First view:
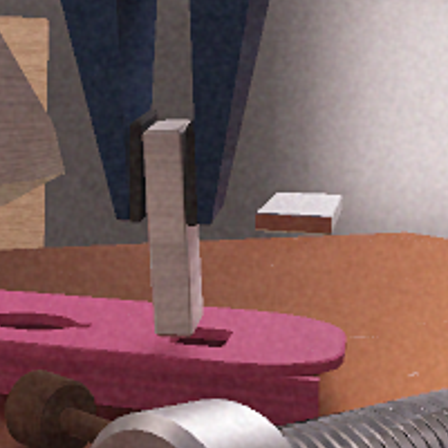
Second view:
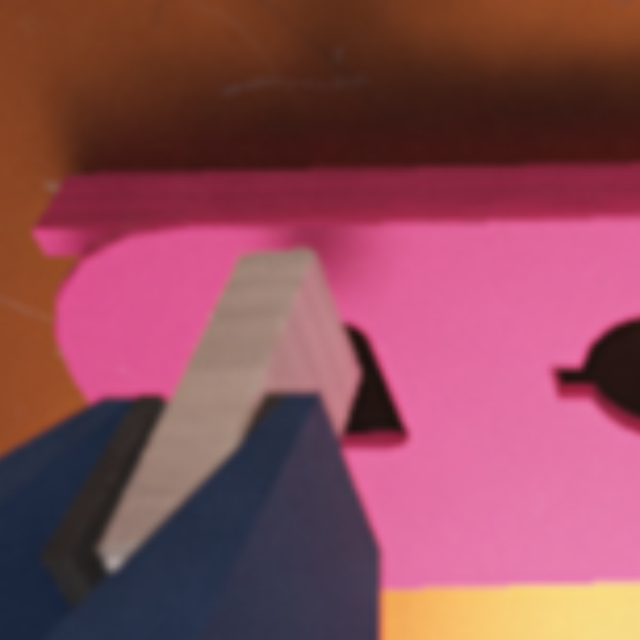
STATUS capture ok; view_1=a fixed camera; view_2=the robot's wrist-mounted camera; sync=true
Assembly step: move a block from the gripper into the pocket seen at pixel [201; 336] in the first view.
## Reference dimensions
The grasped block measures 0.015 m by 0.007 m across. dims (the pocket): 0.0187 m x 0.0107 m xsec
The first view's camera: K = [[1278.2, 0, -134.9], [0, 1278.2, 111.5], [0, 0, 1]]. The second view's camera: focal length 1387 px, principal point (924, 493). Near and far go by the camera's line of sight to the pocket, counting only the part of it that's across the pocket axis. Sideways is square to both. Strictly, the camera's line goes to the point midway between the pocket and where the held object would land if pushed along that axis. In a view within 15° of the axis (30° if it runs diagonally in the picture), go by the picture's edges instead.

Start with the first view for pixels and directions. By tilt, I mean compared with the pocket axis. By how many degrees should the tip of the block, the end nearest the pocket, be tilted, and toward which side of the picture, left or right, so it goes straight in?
4° to the left
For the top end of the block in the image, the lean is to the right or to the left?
left
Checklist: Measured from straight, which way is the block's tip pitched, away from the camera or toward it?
The tip is pitched 5° away from the camera.
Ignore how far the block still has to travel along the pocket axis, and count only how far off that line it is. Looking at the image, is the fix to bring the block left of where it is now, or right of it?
The fix is to bring it right.
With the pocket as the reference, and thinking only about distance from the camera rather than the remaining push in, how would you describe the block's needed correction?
Further from the camera
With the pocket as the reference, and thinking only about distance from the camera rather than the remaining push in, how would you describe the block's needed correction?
Further from the camera
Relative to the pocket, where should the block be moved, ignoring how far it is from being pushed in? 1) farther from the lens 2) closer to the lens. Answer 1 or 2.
1
